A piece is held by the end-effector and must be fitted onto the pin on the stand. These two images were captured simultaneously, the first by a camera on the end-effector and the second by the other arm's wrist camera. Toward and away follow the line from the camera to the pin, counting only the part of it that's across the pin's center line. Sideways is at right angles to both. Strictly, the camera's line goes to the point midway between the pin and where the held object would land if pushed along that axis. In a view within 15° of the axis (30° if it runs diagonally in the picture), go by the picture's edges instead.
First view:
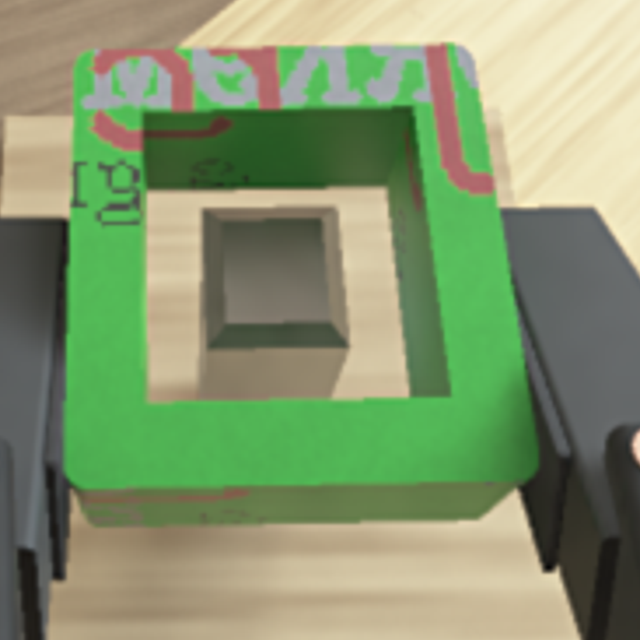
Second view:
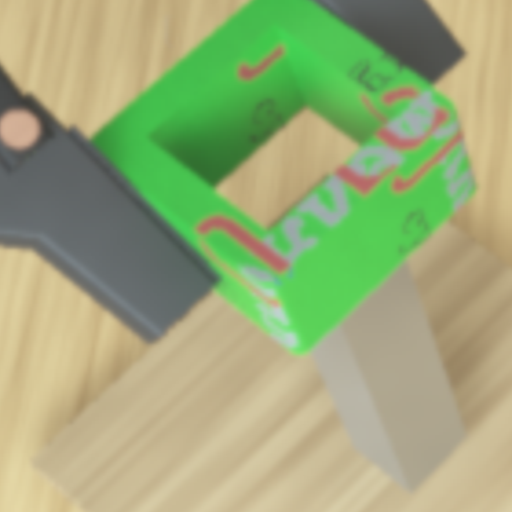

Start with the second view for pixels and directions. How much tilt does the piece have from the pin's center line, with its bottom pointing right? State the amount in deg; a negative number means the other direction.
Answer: 0.1
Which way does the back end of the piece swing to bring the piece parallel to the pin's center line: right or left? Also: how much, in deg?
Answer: right, 0.1°
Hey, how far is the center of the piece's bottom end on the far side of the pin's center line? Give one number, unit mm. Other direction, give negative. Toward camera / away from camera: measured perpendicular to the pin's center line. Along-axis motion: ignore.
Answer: 3.7
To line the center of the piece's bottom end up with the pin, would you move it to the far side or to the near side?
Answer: near side
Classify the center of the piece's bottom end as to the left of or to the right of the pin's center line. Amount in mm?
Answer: left, 1.4 mm
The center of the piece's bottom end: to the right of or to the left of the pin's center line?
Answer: left
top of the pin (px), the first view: (275, 269)
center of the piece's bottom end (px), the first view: (273, 313)
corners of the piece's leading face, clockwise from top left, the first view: (87, 136), (437, 130), (492, 521), (80, 528)
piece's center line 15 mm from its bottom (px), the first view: (283, 259)
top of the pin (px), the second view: (323, 222)
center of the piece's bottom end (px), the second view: (304, 204)
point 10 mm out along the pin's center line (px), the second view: (306, 181)
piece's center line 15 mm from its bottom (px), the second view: (278, 141)
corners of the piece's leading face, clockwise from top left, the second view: (126, 221), (307, 61), (482, 187), (301, 360)
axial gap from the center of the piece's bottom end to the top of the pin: 0.2 mm
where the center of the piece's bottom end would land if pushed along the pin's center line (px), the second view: (305, 205)
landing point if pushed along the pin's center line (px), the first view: (273, 313)
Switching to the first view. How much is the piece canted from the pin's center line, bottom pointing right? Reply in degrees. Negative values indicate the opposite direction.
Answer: -0.1
